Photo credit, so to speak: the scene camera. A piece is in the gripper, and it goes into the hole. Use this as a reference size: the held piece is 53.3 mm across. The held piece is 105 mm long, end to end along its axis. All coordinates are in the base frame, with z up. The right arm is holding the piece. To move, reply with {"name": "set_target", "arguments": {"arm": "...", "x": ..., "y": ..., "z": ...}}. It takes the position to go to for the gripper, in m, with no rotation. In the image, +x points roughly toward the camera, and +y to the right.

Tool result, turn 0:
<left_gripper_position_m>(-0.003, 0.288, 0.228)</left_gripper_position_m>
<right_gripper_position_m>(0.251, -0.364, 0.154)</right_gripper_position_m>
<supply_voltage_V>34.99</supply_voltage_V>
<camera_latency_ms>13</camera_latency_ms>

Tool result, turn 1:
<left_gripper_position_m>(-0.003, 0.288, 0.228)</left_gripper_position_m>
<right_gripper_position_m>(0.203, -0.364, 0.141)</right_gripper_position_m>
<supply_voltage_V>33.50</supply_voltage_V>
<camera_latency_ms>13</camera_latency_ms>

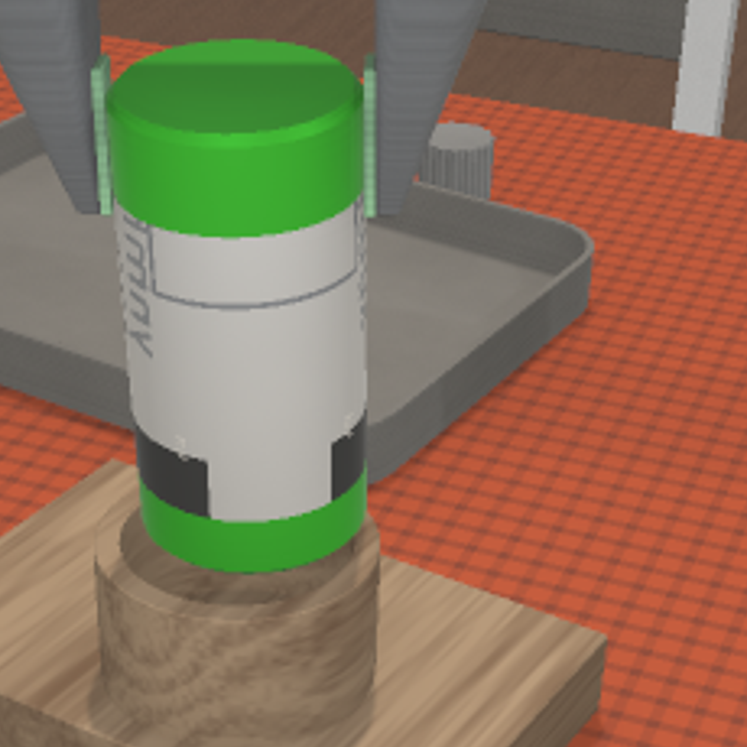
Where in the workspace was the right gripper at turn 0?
(0.251, -0.364, 0.154)
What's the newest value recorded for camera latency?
13 ms
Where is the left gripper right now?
(-0.003, 0.288, 0.228)
